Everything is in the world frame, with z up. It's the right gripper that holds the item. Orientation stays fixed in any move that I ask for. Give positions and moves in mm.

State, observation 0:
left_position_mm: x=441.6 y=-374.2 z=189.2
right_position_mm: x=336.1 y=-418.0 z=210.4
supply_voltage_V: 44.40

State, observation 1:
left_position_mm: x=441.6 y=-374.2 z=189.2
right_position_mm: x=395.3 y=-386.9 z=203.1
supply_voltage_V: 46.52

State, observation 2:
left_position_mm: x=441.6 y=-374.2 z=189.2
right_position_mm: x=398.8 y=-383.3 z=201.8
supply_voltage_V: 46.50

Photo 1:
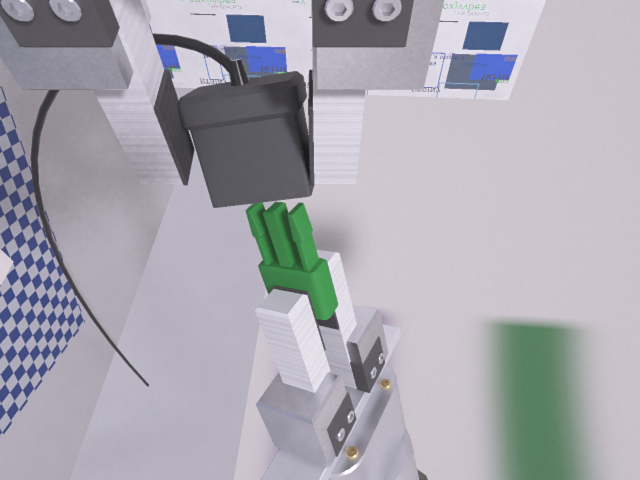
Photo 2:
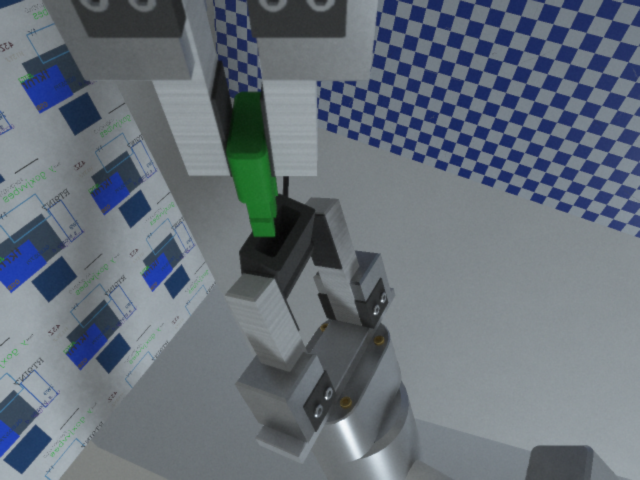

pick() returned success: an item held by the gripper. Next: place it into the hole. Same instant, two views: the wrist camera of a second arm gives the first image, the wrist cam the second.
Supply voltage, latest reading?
46.50 V
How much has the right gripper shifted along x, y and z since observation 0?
x=62.7 y=34.7 z=-8.6
